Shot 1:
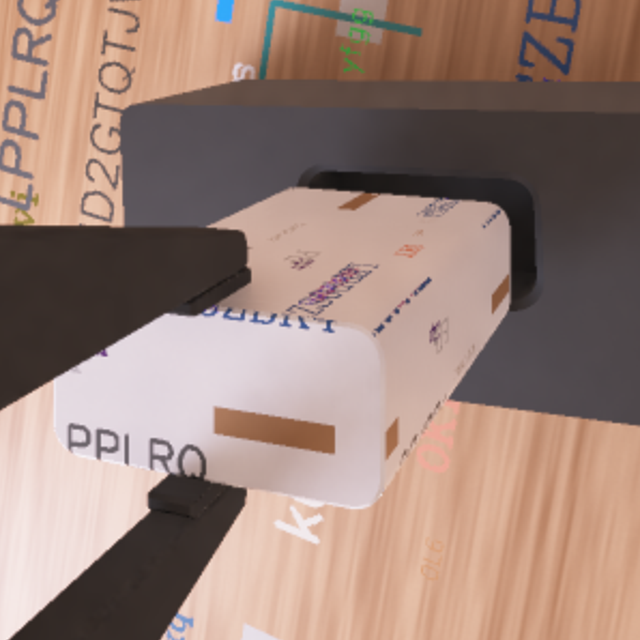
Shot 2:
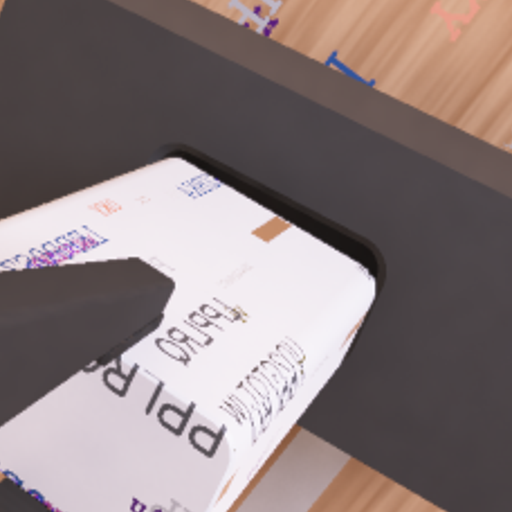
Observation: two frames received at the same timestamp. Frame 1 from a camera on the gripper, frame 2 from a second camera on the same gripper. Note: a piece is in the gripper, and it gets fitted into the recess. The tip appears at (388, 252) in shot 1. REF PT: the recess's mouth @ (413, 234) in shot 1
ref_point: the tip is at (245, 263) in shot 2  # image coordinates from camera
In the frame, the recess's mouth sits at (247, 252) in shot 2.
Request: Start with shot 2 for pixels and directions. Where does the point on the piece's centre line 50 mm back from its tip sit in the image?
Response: (123, 350)

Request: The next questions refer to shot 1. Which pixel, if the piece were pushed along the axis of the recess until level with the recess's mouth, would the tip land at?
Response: (405, 240)

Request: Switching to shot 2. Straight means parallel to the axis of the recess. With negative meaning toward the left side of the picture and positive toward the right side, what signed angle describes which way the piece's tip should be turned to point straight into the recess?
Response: -3.4°

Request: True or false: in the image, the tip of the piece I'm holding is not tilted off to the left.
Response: True

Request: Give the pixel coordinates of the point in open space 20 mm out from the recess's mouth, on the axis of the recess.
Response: (216, 280)

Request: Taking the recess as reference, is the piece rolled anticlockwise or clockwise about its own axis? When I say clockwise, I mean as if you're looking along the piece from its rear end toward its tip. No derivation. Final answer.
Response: Clockwise

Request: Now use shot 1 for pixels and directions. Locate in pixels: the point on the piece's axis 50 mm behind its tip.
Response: (277, 338)

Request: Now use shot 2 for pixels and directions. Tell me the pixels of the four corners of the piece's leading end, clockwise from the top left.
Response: (166, 152), (380, 279), (328, 380), (121, 248)

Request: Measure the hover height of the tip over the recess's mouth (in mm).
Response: 8.8 mm

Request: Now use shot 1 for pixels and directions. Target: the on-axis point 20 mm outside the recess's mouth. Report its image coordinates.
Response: (374, 263)

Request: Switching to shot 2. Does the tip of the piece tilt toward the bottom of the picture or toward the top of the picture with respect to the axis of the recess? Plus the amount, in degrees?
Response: Down, 0.1°

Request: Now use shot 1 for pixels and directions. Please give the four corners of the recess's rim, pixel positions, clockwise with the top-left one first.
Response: (302, 171), (531, 181), (535, 304), (307, 283)

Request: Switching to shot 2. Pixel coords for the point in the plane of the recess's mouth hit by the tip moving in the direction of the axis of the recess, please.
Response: (258, 251)
